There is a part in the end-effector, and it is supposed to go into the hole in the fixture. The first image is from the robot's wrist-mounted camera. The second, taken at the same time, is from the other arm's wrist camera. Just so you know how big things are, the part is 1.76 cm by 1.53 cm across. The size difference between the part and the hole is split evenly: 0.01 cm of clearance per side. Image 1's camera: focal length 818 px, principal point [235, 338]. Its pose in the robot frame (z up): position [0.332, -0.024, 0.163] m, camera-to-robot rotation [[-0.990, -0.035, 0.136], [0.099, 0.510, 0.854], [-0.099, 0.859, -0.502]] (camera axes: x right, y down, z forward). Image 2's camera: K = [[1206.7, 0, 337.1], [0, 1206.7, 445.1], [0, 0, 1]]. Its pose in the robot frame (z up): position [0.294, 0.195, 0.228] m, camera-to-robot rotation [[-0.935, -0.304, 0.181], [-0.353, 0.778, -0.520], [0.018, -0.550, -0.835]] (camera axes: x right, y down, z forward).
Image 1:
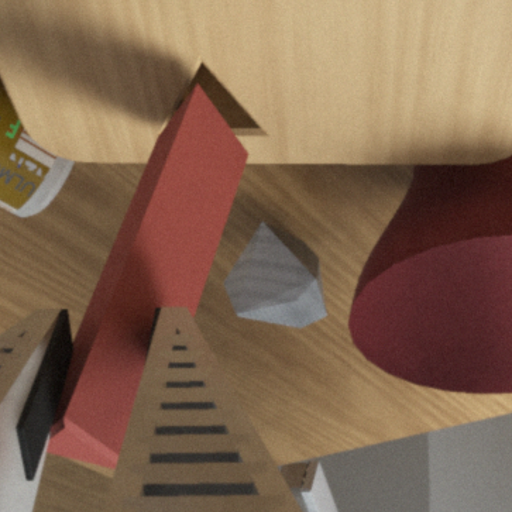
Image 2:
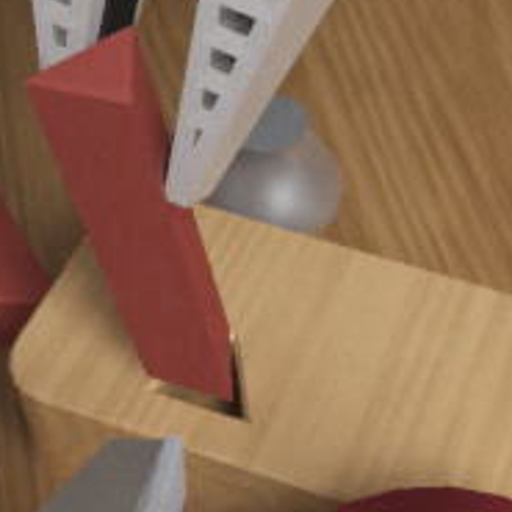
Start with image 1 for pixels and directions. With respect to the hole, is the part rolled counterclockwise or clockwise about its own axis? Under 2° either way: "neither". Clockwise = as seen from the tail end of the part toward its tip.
clockwise

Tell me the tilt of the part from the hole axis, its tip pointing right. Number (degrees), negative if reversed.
9

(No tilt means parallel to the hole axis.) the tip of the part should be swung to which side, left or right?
left

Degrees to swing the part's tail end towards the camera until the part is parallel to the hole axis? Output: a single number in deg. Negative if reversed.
3

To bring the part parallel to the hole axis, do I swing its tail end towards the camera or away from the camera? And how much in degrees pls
3° towards
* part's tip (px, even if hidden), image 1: [202, 122]
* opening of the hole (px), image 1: [208, 111]
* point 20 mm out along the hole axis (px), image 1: [195, 195]
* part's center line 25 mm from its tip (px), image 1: [161, 230]
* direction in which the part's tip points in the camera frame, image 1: [0.26, -0.85, 0.46]
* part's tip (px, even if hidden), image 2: [204, 371]
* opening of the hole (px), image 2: [210, 380]
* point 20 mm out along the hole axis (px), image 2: [201, 308]
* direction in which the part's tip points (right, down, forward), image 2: [0.14, 0.58, 0.80]
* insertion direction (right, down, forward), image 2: [-0.02, 0.55, 0.83]
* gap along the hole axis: 2.5 mm
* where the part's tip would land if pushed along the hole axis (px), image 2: [205, 379]
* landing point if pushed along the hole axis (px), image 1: [204, 112]

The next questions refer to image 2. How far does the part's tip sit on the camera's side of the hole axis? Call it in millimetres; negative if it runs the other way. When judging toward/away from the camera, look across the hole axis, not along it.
-0.2
